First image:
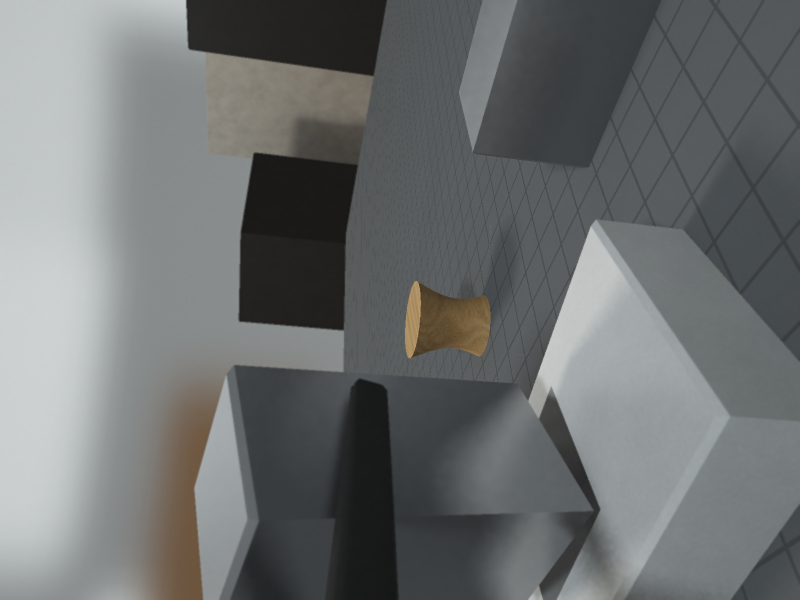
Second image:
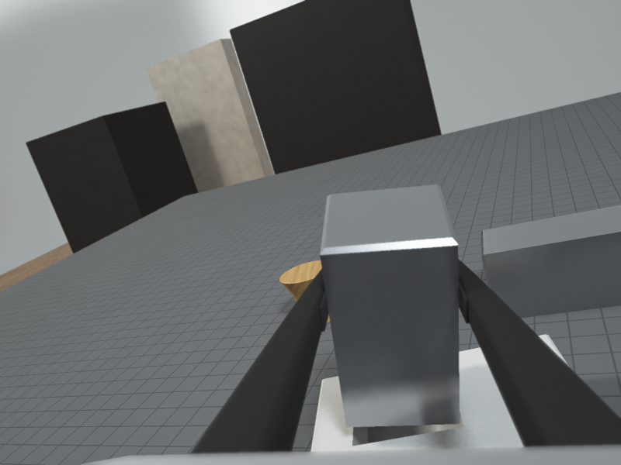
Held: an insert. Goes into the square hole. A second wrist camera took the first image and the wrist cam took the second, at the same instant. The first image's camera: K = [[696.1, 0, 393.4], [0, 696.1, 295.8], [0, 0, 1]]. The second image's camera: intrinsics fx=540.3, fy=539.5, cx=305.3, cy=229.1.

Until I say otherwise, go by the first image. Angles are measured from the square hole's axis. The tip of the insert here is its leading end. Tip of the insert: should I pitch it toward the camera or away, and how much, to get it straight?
Toward, 16°
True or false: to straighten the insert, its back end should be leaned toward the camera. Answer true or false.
false
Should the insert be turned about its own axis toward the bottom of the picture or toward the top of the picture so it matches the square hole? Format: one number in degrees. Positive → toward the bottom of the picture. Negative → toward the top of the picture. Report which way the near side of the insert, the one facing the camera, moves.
-1
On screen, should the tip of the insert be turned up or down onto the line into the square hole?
down
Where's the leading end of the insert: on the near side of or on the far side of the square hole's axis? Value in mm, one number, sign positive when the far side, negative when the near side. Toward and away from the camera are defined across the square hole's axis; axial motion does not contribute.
0.1
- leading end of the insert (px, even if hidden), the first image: (521, 496)
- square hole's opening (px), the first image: (549, 497)
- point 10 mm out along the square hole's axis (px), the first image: (503, 495)
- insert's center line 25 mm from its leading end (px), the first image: (413, 497)
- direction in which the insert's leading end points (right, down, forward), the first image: [0.90, 0.11, 0.42]
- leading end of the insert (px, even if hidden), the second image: (399, 387)
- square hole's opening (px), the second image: (403, 403)
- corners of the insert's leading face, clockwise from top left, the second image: (352, 356), (441, 352), (454, 423), (350, 426)
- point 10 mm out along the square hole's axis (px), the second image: (395, 376)
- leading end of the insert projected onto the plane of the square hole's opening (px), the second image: (403, 403)
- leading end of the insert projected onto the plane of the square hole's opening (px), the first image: (549, 497)
